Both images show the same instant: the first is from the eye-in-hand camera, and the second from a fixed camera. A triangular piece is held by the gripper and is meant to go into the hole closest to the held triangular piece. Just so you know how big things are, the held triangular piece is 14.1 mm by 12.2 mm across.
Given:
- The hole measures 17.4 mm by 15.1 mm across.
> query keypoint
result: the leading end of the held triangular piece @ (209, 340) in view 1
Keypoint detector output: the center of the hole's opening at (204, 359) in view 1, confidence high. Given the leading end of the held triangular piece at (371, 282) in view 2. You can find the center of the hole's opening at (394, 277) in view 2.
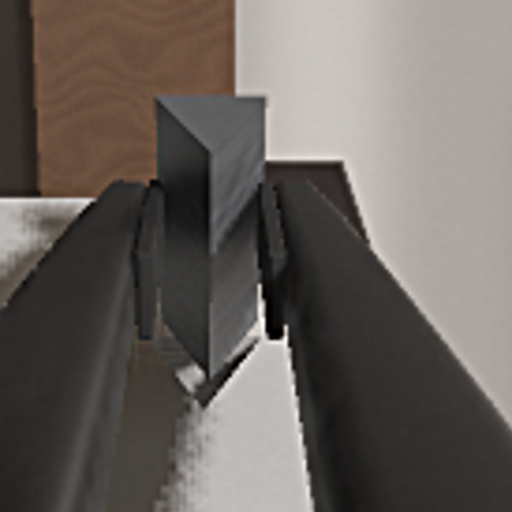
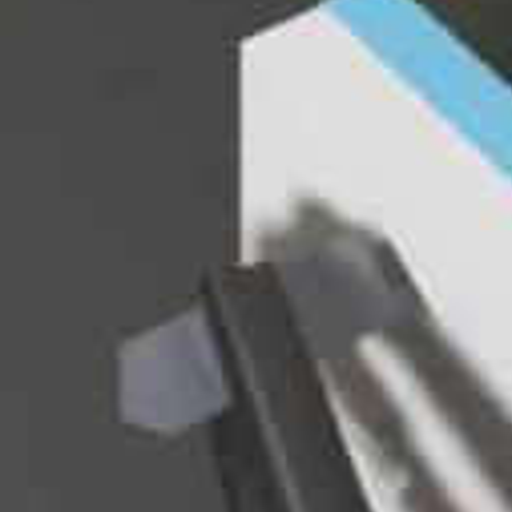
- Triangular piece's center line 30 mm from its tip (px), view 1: (210, 173)
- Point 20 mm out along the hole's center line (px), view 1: (204, 256)
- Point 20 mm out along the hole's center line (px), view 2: (277, 335)
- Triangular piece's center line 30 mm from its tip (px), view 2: (193, 371)
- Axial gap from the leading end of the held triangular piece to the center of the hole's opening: 3.7 mm
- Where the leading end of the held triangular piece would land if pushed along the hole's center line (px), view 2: (393, 272)
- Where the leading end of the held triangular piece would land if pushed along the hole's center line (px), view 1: (209, 358)
